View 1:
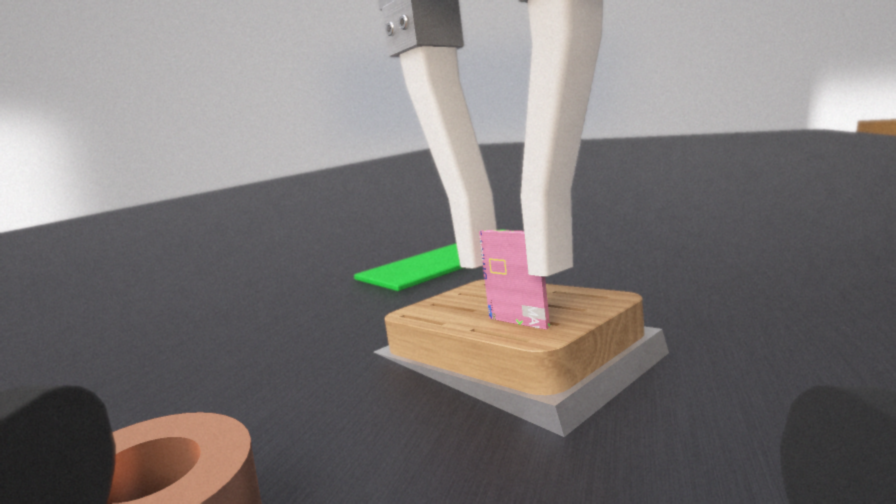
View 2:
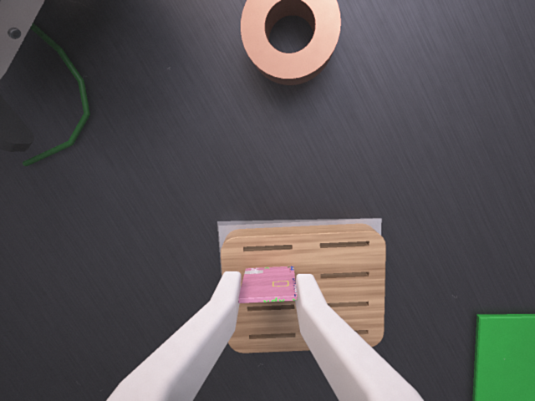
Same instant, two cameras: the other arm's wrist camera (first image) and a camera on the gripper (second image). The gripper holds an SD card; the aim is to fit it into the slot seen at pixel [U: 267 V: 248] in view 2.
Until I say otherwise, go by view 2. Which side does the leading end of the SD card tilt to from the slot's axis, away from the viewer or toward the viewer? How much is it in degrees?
Away, 2°
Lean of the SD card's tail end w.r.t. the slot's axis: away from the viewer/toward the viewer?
Toward
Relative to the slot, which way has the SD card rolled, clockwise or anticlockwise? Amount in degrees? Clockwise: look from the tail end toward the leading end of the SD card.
Anticlockwise, 1°
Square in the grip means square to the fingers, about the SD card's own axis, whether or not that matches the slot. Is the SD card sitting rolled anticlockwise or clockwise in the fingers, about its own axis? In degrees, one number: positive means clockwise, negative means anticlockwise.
-6
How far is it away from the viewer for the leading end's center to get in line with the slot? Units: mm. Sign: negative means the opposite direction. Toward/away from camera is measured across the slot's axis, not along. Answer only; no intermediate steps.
-10.9
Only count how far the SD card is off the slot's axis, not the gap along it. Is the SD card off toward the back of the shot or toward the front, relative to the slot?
Toward the back
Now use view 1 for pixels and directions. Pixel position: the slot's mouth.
[498, 335]
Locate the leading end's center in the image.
[518, 323]
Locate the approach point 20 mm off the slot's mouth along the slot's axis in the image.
[491, 275]
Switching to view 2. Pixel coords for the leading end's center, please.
[269, 269]
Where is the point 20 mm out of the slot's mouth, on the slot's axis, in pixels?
[267, 264]
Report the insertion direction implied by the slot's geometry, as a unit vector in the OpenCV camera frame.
[0.00, -0.19, 0.98]
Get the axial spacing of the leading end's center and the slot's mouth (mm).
0.5 mm
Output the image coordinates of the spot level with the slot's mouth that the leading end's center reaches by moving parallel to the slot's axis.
[269, 268]
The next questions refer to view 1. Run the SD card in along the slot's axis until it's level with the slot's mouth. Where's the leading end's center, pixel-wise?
[518, 324]
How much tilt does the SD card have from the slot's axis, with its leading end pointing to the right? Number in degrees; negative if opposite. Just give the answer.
0
